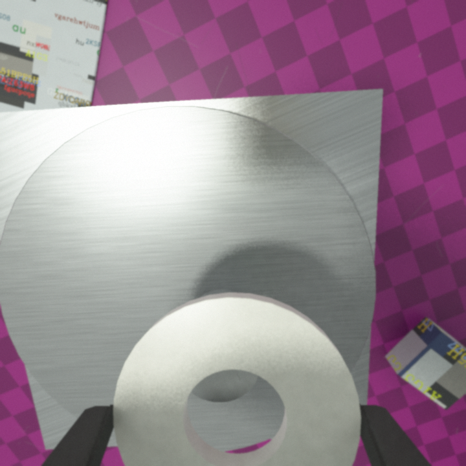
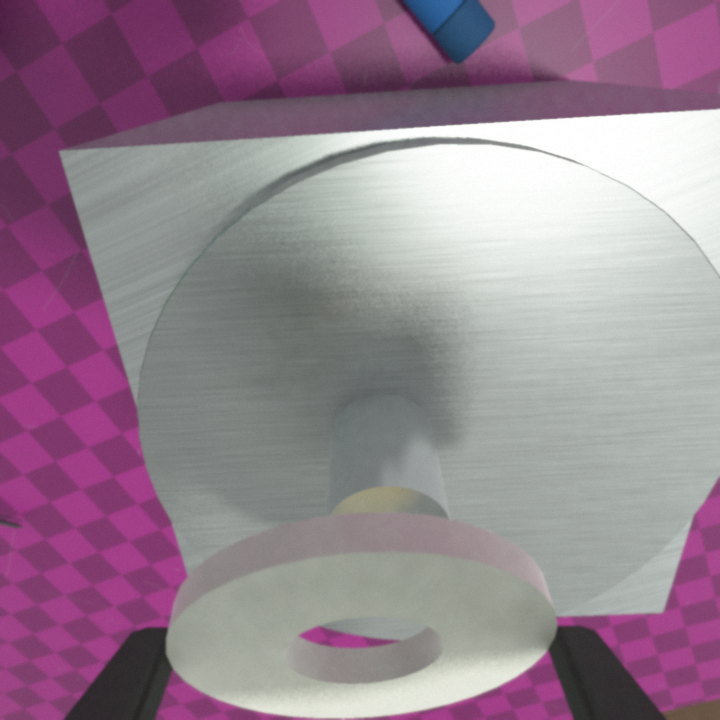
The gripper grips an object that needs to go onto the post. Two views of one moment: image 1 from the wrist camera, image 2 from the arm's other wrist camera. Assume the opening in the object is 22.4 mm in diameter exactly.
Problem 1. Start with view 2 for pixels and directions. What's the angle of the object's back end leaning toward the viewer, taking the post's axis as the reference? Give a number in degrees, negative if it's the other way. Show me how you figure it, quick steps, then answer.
If it were straight, the object would be seen about 54° from end-on
It's seen about 66° from end-on
Its back end leans 66 - 54 = 12° away from the viewer, so its leading end points toward the viewer
So: -12
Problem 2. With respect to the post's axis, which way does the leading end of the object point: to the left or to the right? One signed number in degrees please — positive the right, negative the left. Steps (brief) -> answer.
Leading end at [362, 616]
10 mm back along its center line: [366, 691]
If it were straight, that would be at [362, 684]
The difference has a component of 3.6 px to the right
At about 7.56 px/mm, that's 3.6 / 7.56 = 0.5 mm
Its back end leans asin(0.5 / 10) = 3° that way, so its leading end points to the left
So: -3
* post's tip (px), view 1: [218, 368]
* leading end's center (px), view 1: [235, 406]
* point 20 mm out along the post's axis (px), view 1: [215, 427]
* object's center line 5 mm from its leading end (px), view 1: [234, 419]
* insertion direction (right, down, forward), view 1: [0.00, -0.27, 0.96]
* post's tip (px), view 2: [387, 535]
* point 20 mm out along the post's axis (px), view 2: [394, 645]
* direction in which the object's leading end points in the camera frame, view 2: [-0.05, -0.65, 0.76]
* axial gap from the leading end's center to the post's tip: 14.9 mm
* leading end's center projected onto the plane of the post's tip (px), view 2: [361, 538]
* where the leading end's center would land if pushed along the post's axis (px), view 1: [235, 366]
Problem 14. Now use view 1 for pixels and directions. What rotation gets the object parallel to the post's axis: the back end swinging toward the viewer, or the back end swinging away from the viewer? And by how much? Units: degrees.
12 degrees away
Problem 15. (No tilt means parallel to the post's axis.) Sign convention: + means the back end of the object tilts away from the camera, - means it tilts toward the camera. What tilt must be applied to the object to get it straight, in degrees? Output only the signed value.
+12
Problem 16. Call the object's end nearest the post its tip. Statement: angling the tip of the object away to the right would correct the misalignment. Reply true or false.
false
